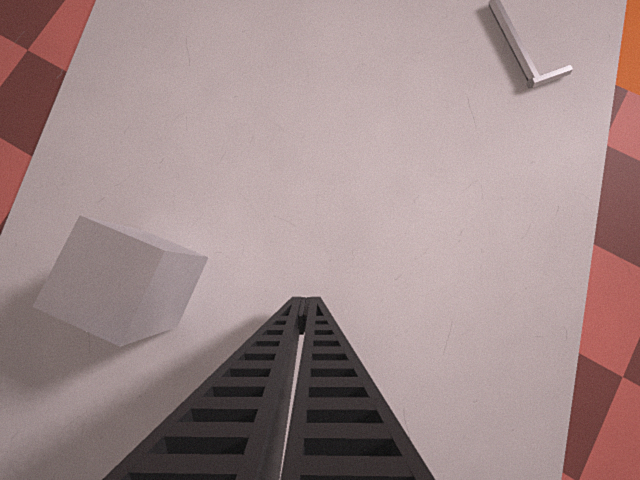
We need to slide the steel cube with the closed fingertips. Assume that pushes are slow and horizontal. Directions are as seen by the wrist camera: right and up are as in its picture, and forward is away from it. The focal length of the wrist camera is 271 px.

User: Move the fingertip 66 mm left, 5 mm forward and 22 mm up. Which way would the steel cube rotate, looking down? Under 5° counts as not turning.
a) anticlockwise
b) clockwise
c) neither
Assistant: a

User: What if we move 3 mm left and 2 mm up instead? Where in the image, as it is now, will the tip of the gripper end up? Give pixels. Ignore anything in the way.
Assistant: [299, 302]

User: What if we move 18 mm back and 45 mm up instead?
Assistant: [303, 196]

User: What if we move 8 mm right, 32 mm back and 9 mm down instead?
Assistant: [324, 357]

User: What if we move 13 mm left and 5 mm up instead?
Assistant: [276, 295]

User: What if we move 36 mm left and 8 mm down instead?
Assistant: [224, 324]
